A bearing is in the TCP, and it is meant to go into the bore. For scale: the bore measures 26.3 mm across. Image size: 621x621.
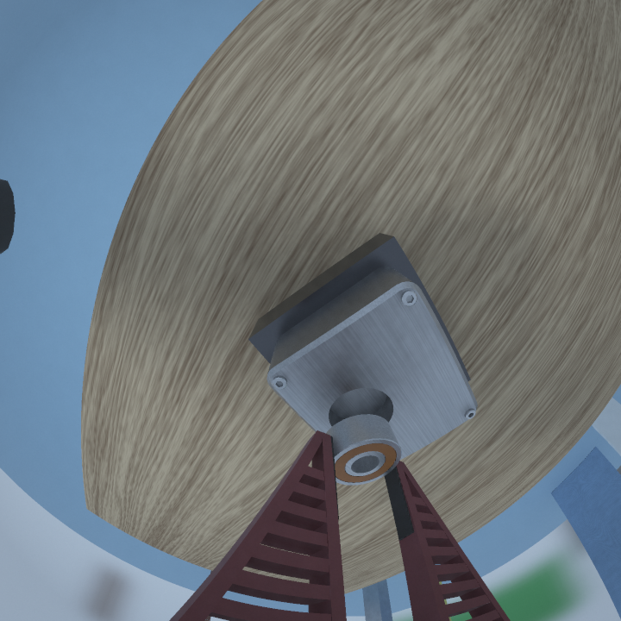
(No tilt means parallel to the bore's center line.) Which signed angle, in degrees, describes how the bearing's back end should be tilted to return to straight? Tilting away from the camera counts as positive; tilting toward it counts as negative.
-4°

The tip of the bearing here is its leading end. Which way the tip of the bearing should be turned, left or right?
It should be turned to the right.

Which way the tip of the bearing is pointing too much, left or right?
It points too much to the left.

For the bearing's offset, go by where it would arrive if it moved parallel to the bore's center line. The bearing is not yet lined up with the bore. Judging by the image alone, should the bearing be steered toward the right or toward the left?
Toward the right

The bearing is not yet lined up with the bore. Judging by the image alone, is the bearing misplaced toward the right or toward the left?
Toward the left
